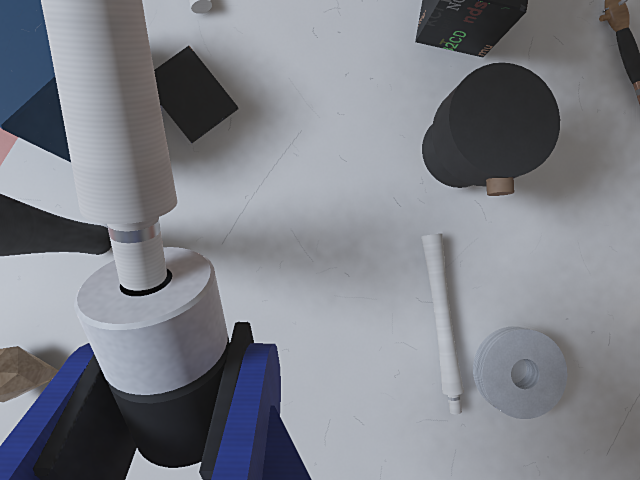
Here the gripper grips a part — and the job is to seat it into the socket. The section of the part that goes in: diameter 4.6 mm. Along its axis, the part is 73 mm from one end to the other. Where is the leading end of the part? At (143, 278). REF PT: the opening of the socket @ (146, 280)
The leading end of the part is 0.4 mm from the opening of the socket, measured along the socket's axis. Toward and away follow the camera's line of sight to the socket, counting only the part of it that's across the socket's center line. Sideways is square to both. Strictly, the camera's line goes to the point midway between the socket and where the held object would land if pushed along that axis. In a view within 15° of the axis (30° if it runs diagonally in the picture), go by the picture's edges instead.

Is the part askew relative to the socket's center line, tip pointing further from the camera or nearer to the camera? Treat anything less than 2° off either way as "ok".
ok

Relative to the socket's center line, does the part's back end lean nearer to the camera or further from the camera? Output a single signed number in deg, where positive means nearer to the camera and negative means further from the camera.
0

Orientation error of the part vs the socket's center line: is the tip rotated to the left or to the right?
left

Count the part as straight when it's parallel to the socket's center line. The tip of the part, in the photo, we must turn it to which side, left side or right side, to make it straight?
right
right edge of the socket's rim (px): (171, 273)
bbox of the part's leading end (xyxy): [119, 266, 167, 291]
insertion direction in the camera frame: [0.04, 0.84, 0.53]
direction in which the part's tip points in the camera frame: [-0.05, 0.87, 0.49]
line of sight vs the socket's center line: 57°
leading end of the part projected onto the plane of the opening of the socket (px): (144, 281)
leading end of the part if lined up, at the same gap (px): (145, 277)
